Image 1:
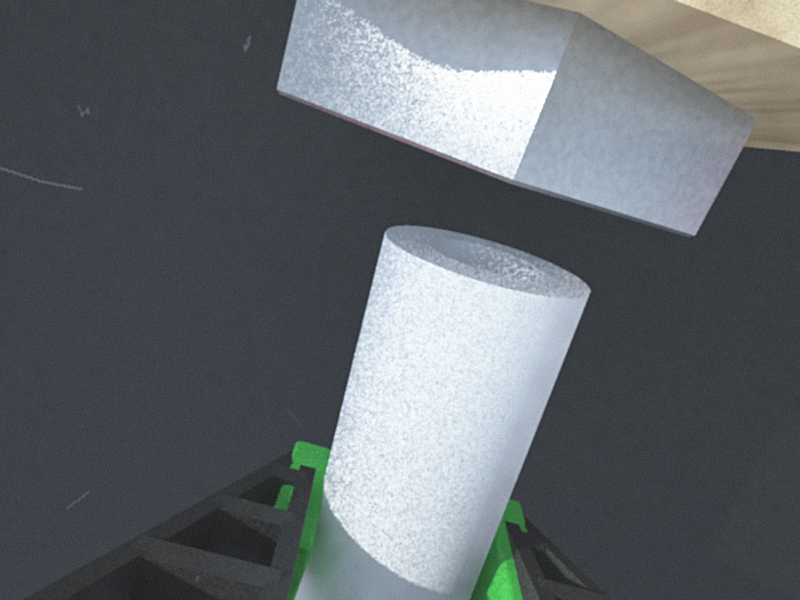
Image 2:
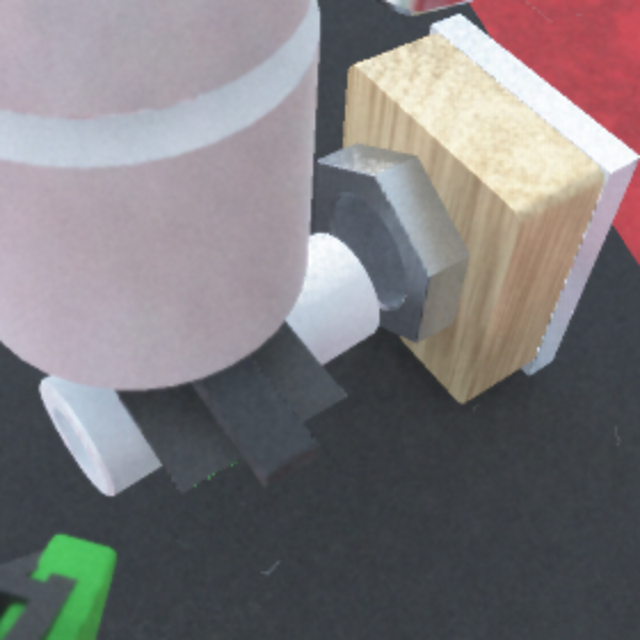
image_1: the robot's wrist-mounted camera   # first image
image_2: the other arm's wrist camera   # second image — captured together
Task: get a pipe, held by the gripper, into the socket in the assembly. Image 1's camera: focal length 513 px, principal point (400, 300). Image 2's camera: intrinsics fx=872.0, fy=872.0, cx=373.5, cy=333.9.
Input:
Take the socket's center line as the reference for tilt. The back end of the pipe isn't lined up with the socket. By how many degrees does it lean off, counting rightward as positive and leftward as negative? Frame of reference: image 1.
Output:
+4°

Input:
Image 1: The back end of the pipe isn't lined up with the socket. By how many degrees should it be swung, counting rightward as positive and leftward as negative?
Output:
-4°

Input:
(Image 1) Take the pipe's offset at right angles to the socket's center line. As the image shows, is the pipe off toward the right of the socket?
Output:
Yes
